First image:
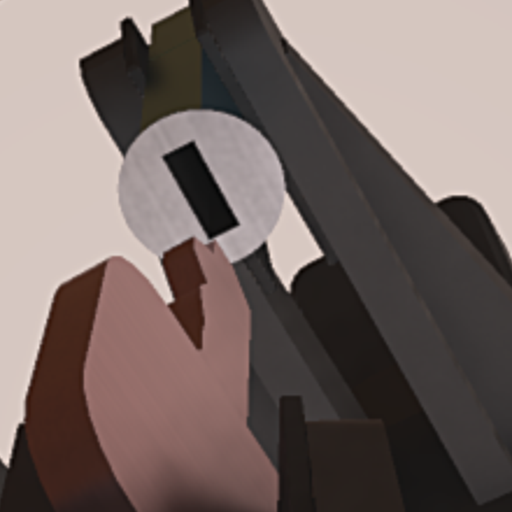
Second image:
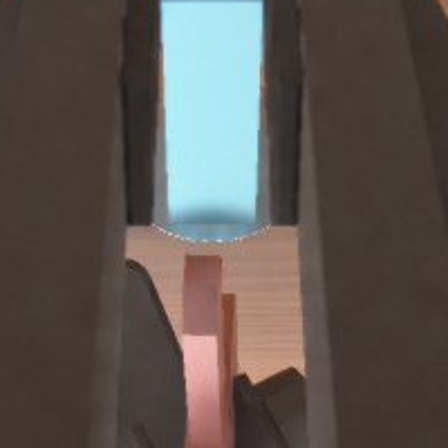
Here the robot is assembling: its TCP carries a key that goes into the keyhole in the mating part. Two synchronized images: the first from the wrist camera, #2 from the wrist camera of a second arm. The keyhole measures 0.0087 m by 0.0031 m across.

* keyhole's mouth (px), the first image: [201, 190]
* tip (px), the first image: [208, 260]
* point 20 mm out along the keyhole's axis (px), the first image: [200, 287]
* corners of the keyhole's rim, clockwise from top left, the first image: [161, 155], [193, 139], [240, 225], [209, 240]
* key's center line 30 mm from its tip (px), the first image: [192, 448]
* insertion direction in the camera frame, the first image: [-0.02, -0.51, 0.86]
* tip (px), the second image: [201, 269]
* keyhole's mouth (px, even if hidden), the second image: [212, 154]
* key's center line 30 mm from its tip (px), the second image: [210, 430]
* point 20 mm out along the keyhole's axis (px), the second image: [212, 295]
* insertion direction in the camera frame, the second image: [0.00, -0.70, -0.71]
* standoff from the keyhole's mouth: 16 mm
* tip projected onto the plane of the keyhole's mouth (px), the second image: [200, 151]
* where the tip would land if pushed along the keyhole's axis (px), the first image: [209, 184]
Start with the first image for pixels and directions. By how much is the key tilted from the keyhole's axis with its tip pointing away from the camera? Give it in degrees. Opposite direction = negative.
1
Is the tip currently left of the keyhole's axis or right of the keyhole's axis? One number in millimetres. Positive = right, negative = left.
1
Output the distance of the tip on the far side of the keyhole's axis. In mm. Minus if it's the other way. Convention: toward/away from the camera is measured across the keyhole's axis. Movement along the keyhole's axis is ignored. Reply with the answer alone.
-1
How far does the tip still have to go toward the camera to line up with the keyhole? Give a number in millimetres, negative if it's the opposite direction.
-1
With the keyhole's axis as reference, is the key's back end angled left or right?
left
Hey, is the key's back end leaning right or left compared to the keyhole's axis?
left
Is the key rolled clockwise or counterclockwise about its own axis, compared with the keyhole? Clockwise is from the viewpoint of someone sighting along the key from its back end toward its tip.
counterclockwise
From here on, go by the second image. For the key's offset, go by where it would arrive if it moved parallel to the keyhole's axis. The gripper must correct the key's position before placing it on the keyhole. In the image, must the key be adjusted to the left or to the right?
To the right
